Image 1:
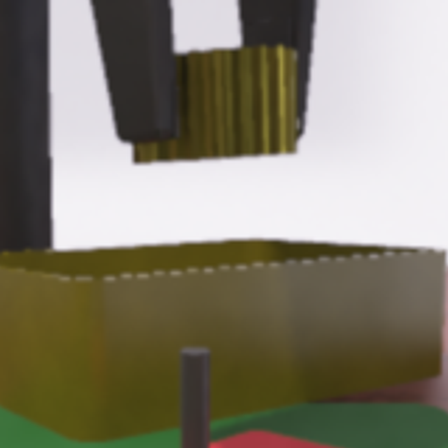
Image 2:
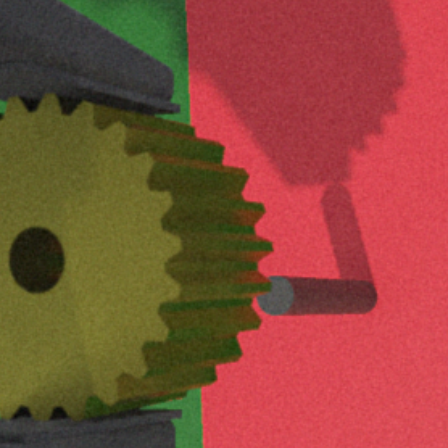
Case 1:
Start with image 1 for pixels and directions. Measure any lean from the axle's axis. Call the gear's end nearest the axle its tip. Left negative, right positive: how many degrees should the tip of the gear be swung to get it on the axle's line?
-2°
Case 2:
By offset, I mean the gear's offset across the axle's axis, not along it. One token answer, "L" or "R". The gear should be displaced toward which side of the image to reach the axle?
L
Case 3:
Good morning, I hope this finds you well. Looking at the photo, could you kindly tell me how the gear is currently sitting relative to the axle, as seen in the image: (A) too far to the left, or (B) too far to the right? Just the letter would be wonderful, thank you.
B
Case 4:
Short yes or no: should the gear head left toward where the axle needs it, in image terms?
Yes
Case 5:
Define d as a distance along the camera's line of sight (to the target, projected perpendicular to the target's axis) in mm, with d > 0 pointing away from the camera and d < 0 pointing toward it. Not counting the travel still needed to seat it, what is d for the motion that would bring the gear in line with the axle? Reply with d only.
-1.5
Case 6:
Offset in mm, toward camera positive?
-1.5 mm
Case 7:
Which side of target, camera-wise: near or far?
Far.
